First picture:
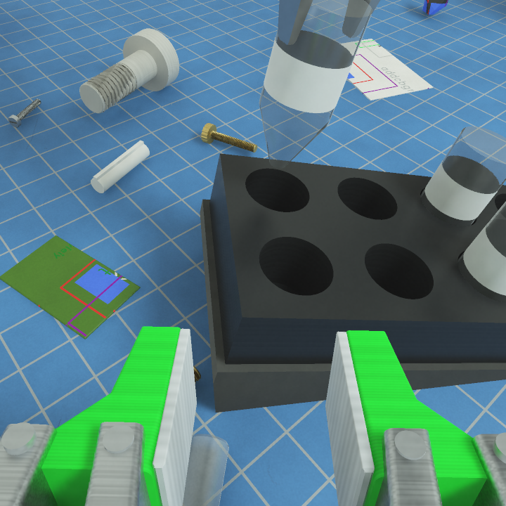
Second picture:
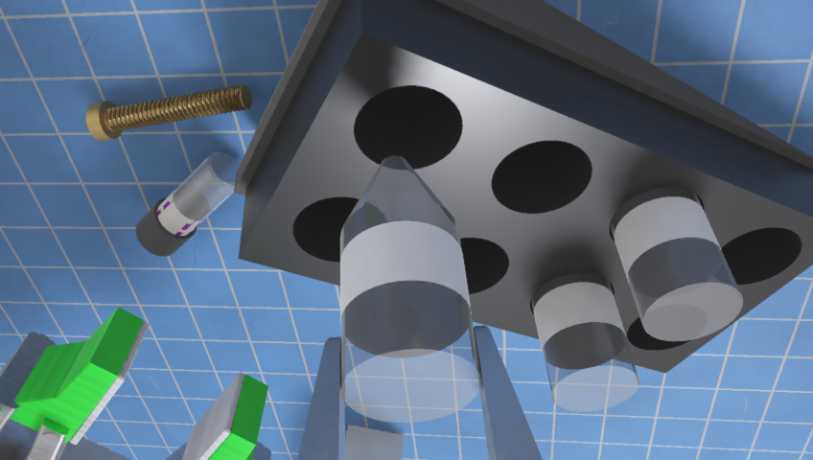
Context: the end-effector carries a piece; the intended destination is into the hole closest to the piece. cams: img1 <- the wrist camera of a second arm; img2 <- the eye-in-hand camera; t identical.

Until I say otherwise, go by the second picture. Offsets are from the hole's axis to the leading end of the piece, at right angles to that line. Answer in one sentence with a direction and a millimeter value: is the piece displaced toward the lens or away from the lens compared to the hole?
It is displaced 1 mm toward the lens.

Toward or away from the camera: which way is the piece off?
Toward the camera

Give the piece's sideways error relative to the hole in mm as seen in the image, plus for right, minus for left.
-4 mm

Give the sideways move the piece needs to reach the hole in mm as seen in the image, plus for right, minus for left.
+4 mm
